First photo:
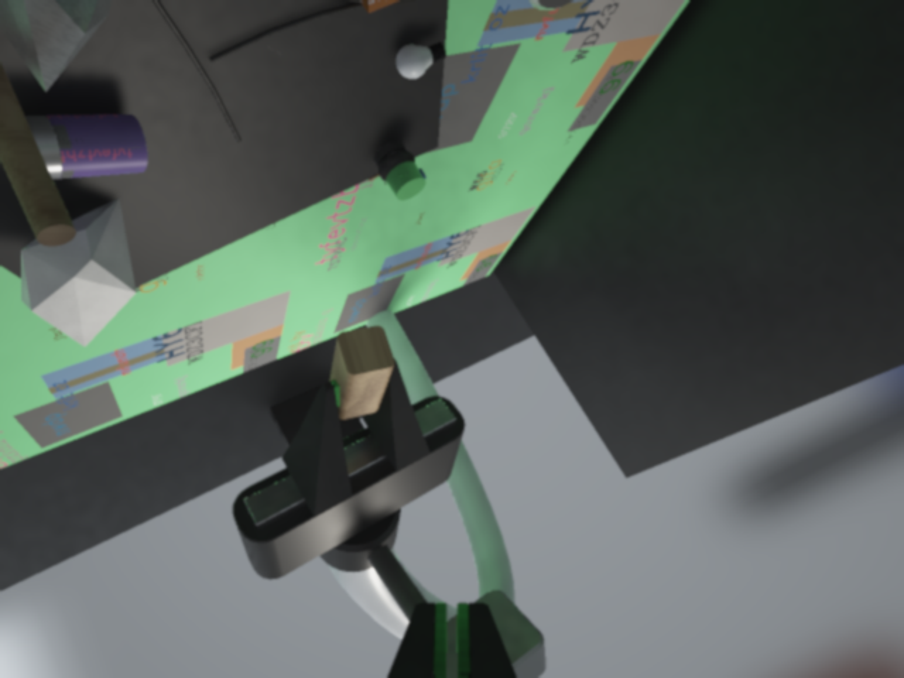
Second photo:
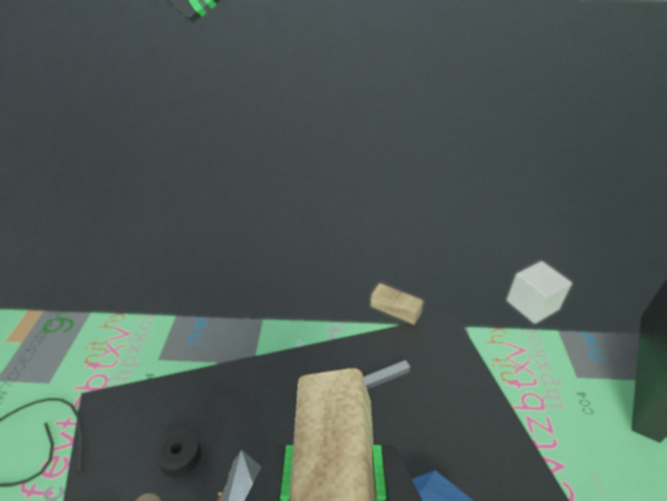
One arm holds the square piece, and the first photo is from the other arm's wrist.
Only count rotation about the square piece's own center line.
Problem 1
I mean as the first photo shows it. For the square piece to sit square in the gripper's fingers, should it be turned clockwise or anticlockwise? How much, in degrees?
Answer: anticlockwise, 13 degrees
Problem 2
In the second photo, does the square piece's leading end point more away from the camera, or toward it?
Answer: away
